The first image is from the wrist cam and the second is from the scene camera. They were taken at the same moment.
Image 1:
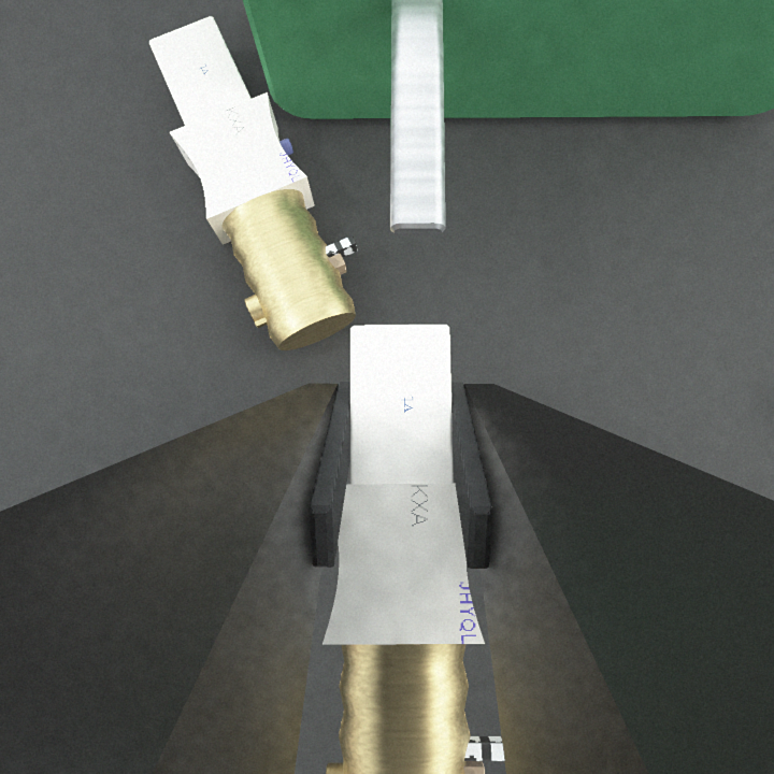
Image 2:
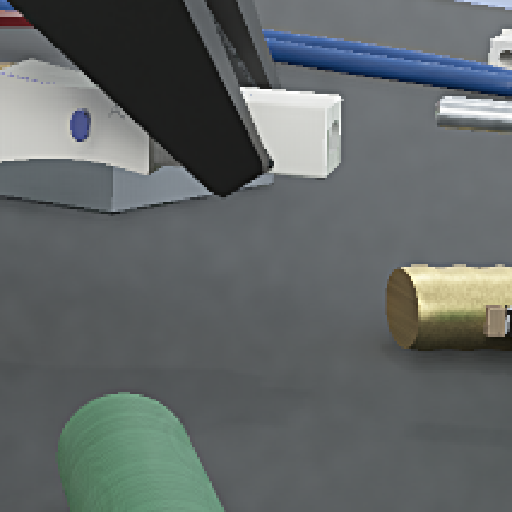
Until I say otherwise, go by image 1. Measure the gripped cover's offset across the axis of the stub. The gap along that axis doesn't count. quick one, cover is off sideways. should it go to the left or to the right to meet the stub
to the right

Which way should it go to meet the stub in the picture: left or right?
Right

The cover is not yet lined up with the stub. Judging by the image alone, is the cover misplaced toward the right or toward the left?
Toward the left

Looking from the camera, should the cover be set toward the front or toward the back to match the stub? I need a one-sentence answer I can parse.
It should be set toward the front.
